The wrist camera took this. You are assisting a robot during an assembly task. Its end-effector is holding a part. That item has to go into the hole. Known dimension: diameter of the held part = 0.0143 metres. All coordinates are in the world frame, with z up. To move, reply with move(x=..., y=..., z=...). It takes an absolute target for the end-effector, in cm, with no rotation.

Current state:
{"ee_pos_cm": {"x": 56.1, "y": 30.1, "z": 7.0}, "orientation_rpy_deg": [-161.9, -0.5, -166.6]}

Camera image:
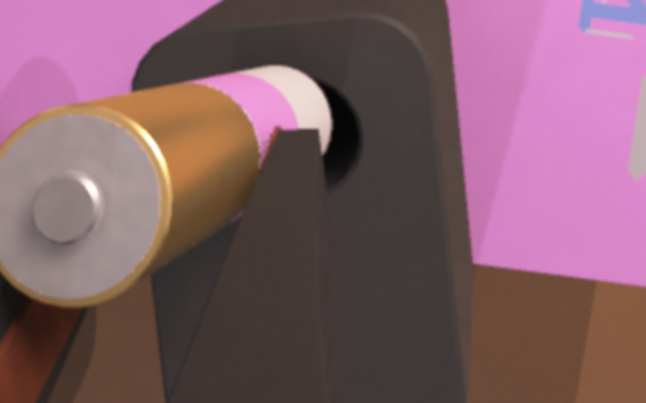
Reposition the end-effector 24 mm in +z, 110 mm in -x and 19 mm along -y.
move(x=45.1, y=28.2, z=9.4)
